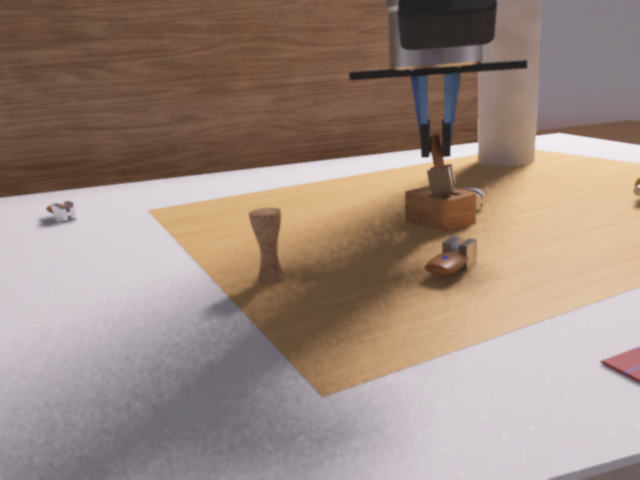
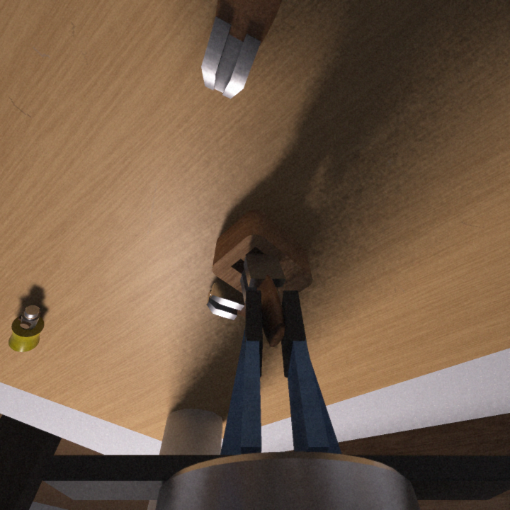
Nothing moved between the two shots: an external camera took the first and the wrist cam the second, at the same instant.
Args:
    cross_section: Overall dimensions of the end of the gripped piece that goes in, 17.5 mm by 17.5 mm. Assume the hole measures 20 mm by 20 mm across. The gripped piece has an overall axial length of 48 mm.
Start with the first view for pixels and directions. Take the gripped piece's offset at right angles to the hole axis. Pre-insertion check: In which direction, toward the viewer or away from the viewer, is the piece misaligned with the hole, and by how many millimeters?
Toward the viewer, 4.5 mm

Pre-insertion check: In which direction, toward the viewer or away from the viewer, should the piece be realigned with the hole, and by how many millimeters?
Away from the viewer, 4.5 mm
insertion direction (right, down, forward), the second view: [0.00, -0.63, 0.77]

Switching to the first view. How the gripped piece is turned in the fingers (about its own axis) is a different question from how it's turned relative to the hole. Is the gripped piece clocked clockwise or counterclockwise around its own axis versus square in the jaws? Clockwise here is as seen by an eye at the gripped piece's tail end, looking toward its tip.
clockwise
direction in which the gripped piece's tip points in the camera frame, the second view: [-0.17, -0.63, 0.75]
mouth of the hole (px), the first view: (445, 194)
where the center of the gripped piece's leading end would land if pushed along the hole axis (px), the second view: (256, 260)
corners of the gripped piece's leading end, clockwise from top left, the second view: (248, 253), (268, 254), (264, 269), (244, 269)
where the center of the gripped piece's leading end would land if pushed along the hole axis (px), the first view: (444, 195)

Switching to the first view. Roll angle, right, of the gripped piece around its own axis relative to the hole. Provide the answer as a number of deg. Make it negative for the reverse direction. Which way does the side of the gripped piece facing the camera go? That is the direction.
34
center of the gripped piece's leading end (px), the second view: (256, 261)
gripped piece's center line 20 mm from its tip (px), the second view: (263, 287)
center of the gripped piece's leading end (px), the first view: (444, 194)
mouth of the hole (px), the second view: (255, 266)
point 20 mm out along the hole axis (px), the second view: (255, 292)
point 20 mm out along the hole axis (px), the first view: (445, 170)
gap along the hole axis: 1.2 mm

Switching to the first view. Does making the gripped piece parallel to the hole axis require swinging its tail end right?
yes

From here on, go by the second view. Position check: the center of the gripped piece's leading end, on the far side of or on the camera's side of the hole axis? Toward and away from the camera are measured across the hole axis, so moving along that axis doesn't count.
camera's side

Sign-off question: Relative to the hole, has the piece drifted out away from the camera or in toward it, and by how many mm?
In toward the camera, 4.5 mm

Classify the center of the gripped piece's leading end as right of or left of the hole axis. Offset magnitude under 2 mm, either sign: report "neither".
neither
